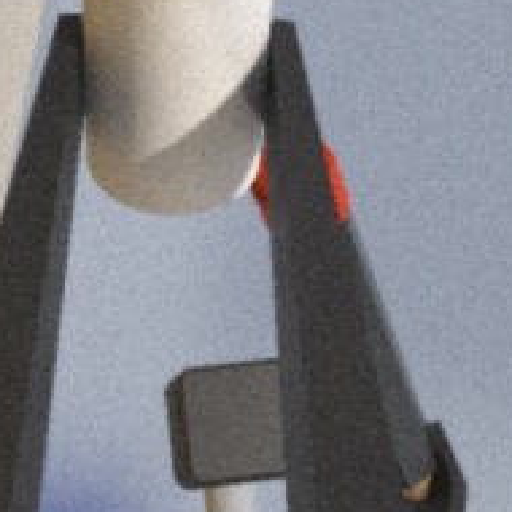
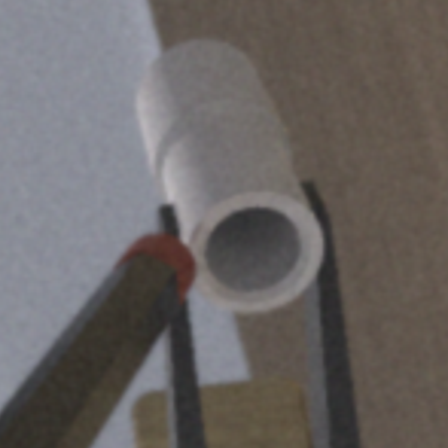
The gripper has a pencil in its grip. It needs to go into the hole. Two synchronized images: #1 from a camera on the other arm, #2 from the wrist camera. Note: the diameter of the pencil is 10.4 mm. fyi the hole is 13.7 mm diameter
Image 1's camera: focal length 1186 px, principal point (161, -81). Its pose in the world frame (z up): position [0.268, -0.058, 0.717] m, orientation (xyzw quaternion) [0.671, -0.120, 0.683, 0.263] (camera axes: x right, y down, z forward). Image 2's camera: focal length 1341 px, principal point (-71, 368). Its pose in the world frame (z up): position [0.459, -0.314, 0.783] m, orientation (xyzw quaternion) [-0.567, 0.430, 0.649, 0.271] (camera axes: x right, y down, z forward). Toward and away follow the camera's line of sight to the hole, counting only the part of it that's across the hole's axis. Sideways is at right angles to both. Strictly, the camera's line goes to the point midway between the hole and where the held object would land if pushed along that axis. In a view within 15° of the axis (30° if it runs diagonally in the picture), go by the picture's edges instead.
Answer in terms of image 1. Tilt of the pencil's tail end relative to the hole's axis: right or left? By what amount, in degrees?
17.5° right
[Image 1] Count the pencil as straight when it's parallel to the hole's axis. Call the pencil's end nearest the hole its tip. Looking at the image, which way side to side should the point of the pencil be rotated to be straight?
Right
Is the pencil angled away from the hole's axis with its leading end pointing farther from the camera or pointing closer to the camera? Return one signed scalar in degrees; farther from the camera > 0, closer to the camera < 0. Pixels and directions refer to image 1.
-11.1
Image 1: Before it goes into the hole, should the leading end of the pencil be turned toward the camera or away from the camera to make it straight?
away
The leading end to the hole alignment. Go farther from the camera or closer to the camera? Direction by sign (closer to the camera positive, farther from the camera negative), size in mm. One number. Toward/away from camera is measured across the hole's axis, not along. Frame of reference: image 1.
3
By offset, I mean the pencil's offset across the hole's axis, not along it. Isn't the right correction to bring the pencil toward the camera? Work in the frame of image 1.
Yes
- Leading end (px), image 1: (289, 165)
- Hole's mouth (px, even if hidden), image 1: (172, 152)
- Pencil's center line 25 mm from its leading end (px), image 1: (335, 281)
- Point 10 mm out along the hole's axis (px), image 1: (171, 217)
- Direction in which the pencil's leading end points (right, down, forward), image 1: [-0.30, -0.72, -0.62]
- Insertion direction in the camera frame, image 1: [0.02, -0.85, -0.52]
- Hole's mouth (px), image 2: (254, 253)
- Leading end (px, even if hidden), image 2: (161, 265)
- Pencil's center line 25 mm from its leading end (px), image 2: (114, 332)
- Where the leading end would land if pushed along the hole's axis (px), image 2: (158, 253)
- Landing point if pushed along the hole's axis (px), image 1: (291, 140)
